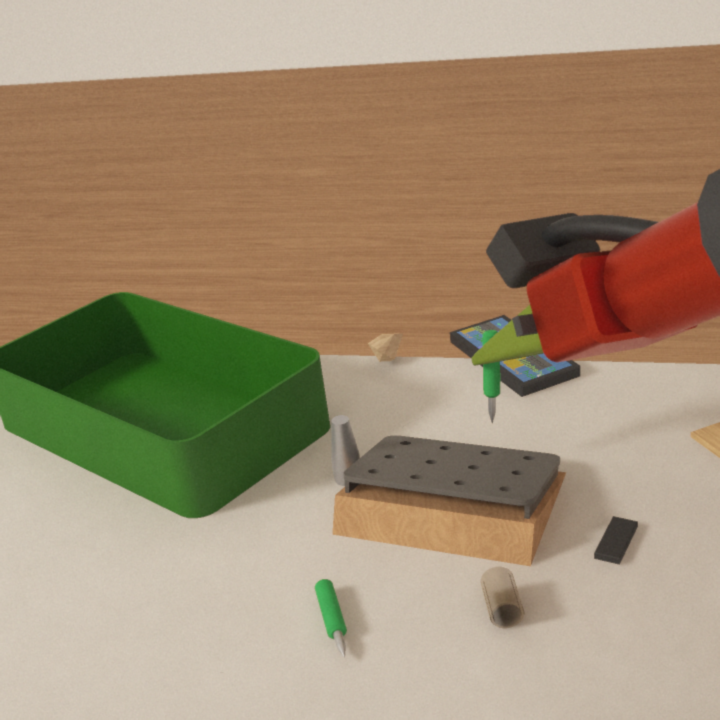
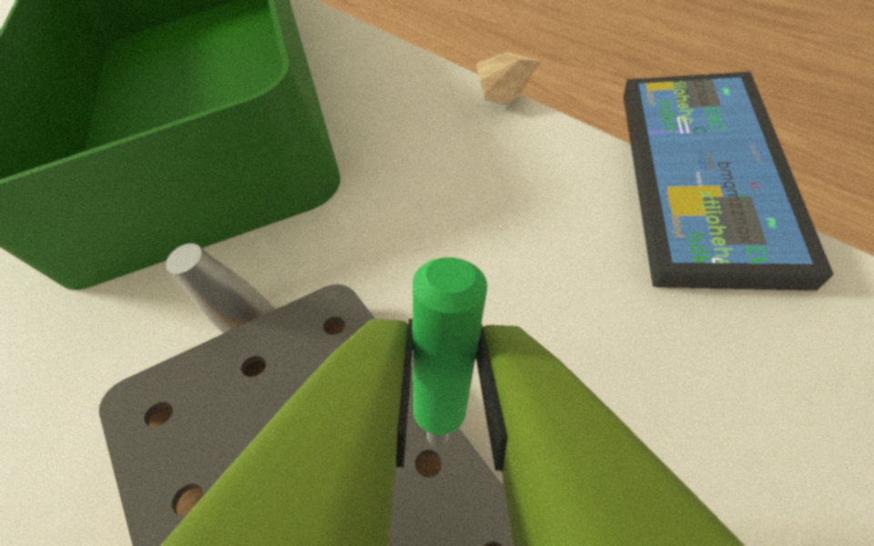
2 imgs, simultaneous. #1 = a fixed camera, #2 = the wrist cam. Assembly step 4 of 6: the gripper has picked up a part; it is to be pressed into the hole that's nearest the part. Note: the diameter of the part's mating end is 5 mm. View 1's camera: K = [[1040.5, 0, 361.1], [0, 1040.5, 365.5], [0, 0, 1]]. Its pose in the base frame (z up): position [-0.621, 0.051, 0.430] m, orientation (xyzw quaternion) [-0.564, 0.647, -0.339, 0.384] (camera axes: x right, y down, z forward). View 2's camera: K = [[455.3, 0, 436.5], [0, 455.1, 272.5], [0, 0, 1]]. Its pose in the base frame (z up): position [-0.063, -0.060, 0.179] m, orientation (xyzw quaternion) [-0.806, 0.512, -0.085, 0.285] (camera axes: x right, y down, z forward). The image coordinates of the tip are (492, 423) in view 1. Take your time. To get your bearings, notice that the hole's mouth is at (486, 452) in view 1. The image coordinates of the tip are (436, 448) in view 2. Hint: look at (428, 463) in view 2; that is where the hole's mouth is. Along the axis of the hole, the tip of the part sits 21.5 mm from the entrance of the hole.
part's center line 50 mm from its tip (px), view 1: (491, 348)
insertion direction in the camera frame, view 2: [-0.05, 0.67, 0.74]
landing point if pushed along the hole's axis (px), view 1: (491, 454)

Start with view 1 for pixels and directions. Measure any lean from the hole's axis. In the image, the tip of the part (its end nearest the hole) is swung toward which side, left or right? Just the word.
right

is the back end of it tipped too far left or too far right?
left
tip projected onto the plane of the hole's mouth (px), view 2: (432, 478)
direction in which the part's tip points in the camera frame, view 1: [0.04, 0.97, 0.25]
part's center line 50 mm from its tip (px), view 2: (446, 322)
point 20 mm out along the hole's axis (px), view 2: (431, 434)
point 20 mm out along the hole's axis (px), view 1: (486, 424)

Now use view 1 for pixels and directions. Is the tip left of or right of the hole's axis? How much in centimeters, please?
right, 0.35 cm

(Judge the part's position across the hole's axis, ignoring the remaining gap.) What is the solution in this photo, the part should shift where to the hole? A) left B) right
A

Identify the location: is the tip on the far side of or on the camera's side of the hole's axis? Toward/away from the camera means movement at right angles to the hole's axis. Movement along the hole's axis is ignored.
camera's side

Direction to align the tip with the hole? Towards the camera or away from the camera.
away
